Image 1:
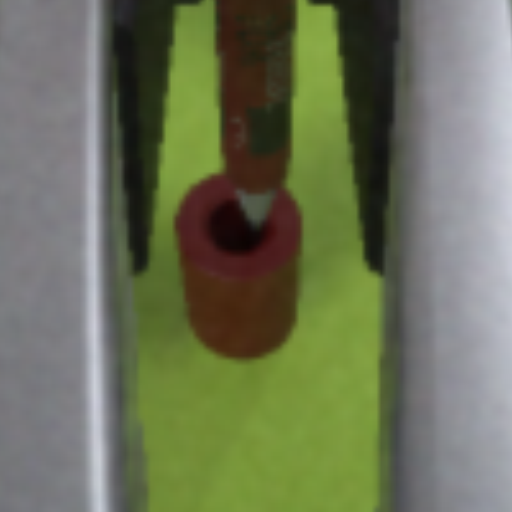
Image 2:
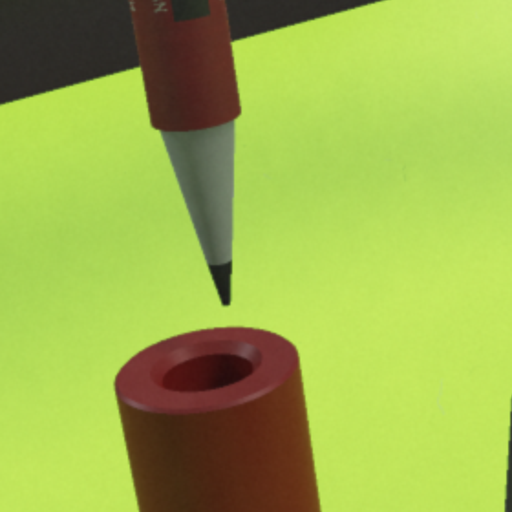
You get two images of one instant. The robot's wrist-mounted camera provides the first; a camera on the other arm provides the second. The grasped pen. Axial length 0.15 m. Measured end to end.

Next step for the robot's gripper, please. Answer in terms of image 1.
Move the grasped pen 2.9 mm left and 3.6 mm to the far side. Then guide it straight in.
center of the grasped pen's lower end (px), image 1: (256,228)
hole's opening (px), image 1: (238,222)
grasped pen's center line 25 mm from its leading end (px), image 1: (256,154)
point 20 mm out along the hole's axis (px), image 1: (236,166)
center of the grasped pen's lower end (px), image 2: (226,304)
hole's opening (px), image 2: (206,365)
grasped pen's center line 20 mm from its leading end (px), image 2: (198,133)
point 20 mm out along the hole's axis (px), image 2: (177,195)
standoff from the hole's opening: 5.4 mm
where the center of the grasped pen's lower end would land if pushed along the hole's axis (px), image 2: (233,348)
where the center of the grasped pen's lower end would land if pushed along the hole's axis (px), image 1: (257,242)
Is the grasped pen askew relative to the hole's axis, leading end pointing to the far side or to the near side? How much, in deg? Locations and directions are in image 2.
0°
